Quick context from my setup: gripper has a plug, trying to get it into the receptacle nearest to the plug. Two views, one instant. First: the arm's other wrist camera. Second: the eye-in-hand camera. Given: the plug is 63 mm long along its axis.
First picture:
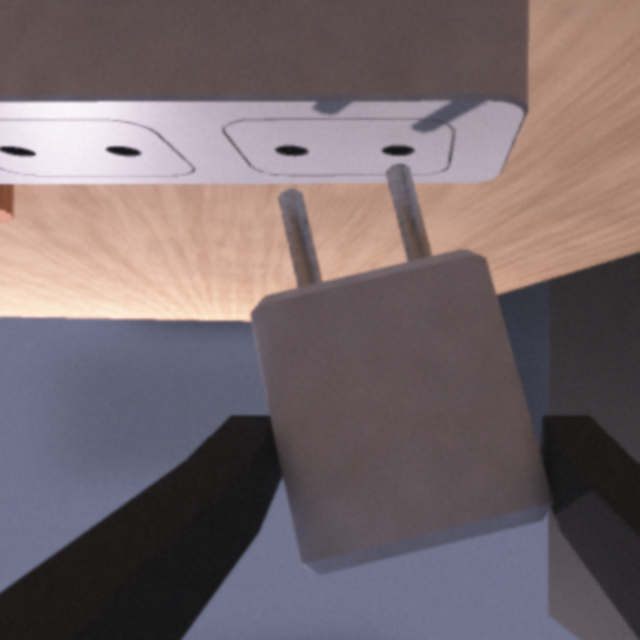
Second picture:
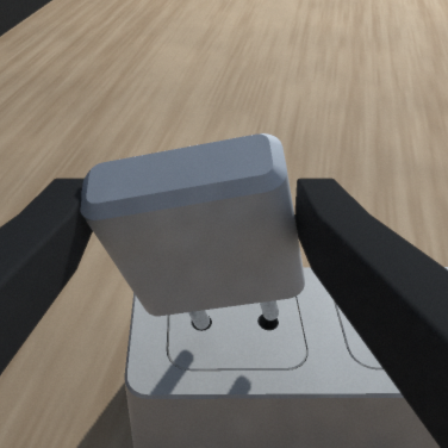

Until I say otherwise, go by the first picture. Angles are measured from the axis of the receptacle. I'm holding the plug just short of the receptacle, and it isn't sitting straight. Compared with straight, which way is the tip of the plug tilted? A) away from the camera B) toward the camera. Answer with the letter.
A
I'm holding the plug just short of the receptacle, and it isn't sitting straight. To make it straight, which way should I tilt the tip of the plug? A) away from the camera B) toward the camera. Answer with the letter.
B
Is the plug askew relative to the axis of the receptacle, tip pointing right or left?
Left
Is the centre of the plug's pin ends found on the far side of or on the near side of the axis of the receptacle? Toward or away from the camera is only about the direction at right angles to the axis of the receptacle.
Near side
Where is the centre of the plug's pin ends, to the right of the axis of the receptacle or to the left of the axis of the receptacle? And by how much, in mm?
Left, 0.3 mm
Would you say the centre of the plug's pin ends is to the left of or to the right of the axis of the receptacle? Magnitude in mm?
Left, 0.3 mm
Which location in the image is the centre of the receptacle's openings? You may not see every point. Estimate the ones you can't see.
[345, 150]
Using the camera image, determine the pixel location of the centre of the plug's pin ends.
[343, 181]
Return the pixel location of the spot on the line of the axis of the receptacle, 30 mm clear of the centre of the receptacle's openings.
[345, 319]
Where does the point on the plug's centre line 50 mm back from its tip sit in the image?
[410, 463]
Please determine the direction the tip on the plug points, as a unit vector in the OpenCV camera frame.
[-0.23, -0.96, 0.18]
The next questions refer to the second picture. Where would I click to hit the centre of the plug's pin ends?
[236, 318]
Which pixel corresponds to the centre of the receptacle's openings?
[234, 321]
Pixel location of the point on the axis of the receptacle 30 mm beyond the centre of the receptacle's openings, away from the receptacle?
[240, 245]
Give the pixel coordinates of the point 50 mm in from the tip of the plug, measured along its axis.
[193, 210]
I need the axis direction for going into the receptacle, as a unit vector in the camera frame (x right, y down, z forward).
[0.00, 0.82, 0.58]
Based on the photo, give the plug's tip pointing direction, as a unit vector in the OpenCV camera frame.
[0.23, 0.65, 0.72]
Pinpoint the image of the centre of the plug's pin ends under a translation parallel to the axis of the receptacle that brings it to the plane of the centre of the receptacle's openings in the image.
[235, 332]
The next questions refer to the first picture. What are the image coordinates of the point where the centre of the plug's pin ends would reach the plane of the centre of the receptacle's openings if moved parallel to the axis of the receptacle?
[343, 143]
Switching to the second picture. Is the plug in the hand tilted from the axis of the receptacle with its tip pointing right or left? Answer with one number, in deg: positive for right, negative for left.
12
